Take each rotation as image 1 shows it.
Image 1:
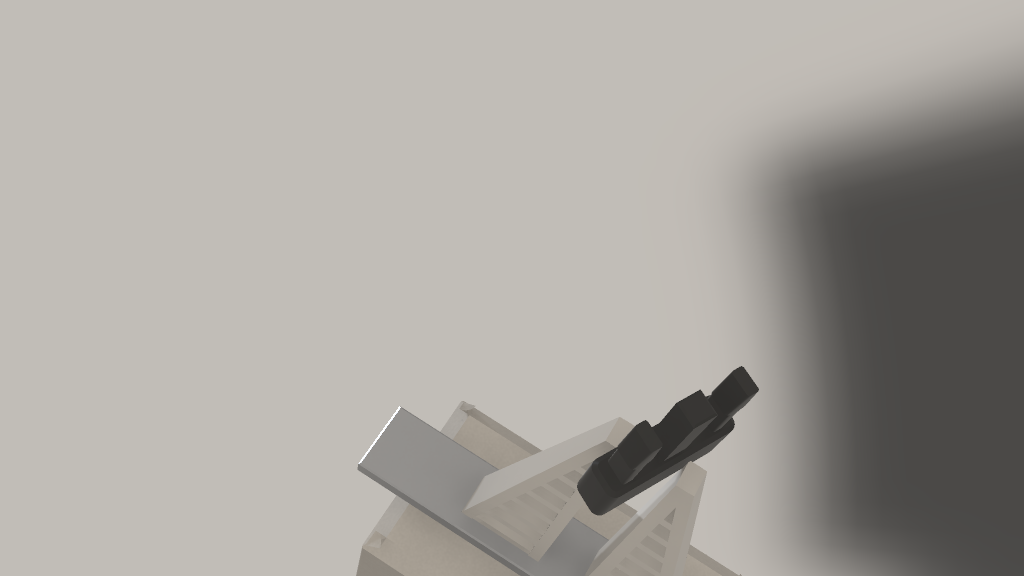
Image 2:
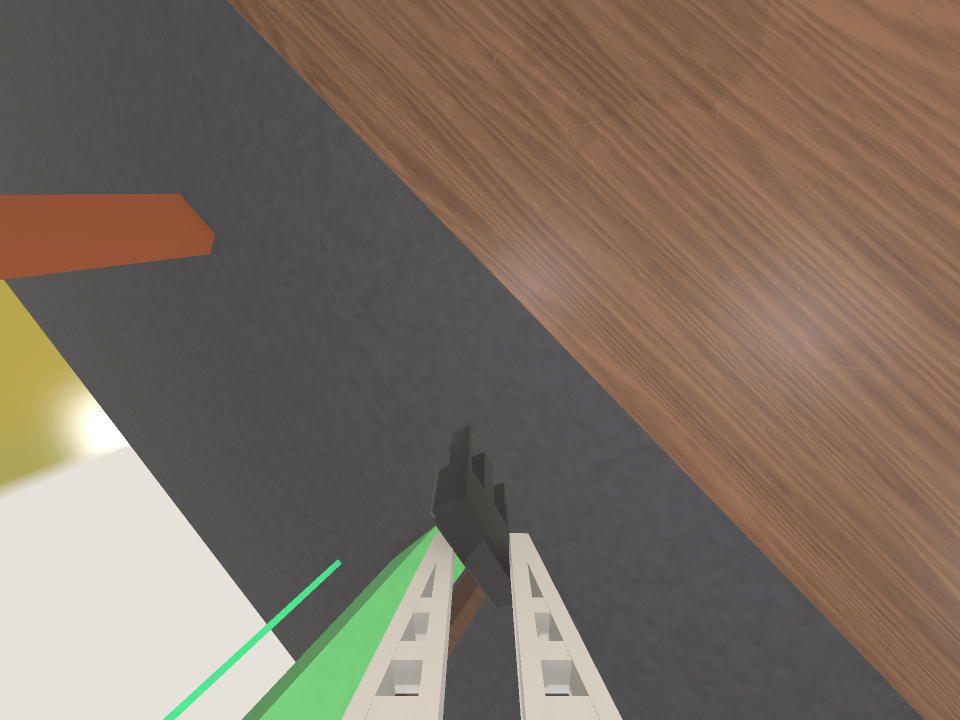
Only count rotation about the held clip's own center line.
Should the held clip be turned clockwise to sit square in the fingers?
no

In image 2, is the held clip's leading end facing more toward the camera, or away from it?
away
